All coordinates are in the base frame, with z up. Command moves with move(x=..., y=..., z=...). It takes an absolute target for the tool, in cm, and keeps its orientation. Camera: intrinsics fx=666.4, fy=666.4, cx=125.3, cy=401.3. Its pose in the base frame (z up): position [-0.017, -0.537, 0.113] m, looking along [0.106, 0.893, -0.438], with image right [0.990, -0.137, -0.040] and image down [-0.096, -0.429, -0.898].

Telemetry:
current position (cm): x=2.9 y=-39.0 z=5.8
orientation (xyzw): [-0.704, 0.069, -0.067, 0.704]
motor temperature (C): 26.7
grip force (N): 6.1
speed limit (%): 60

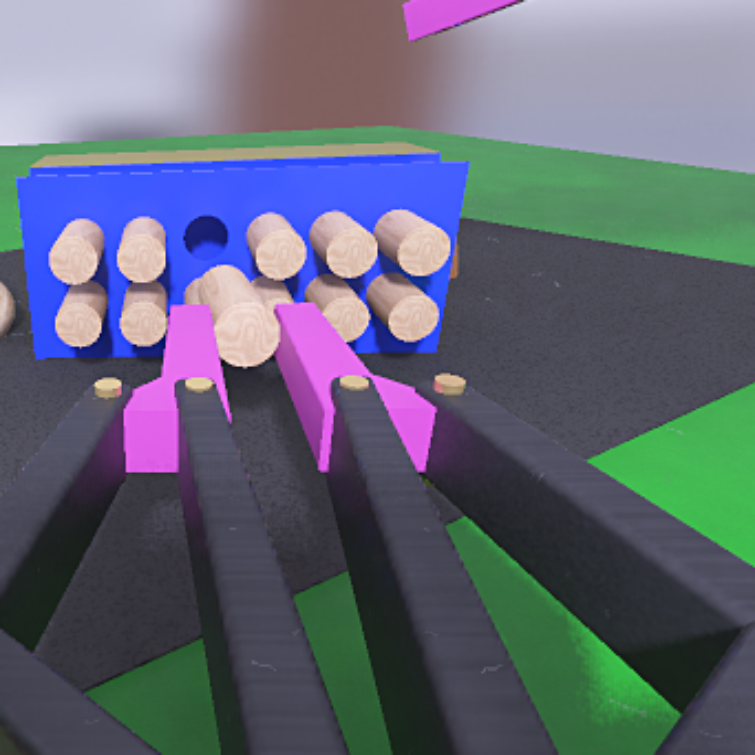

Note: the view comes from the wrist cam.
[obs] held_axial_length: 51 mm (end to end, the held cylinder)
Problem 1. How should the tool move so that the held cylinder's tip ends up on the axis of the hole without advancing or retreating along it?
move(x=2.6, y=-38.9, z=6.6)
